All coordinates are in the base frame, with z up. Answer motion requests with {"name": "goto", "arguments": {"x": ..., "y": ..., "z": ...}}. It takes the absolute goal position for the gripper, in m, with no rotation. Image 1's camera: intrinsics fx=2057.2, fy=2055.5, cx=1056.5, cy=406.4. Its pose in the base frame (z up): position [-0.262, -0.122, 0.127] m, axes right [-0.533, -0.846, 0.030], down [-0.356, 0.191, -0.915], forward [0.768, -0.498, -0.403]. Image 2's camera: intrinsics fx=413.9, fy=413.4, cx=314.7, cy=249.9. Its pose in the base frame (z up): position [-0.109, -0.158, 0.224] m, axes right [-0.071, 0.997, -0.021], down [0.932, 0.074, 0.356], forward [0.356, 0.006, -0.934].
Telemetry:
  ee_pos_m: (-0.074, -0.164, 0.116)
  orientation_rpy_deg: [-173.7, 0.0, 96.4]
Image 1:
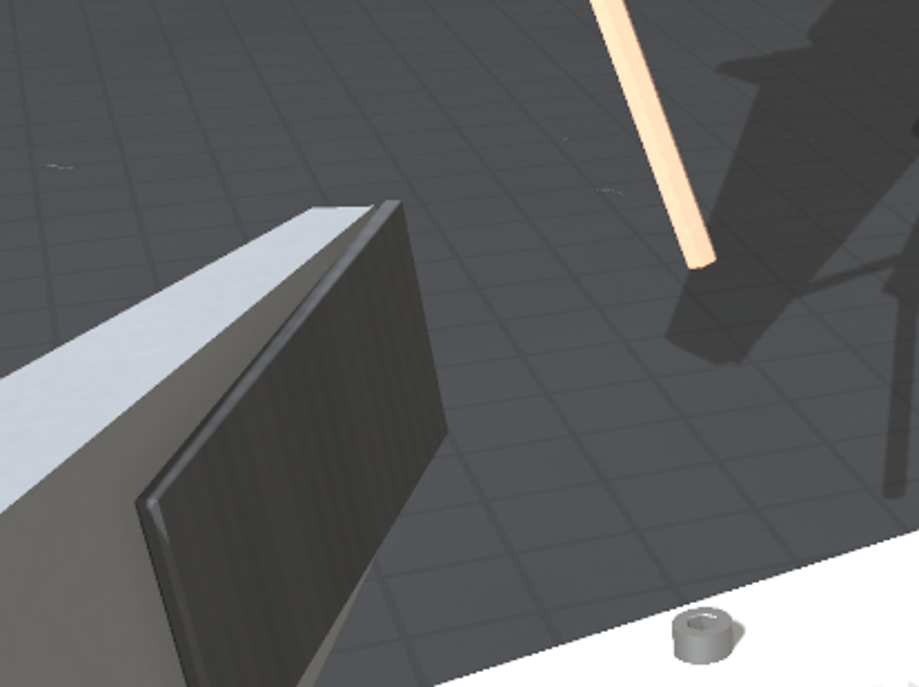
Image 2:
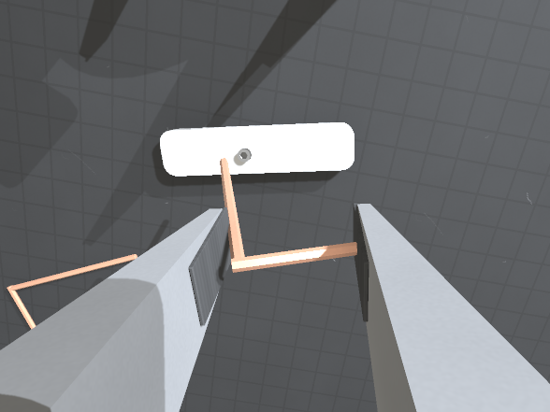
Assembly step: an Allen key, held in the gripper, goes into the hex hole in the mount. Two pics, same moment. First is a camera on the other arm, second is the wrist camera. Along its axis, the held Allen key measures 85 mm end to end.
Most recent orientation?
[-173.7, 0.0, 96.4]
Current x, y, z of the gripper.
(-0.074, -0.164, 0.116)
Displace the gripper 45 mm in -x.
{"name": "goto", "arguments": {"x": -0.119, "y": -0.164, "z": 0.116}}
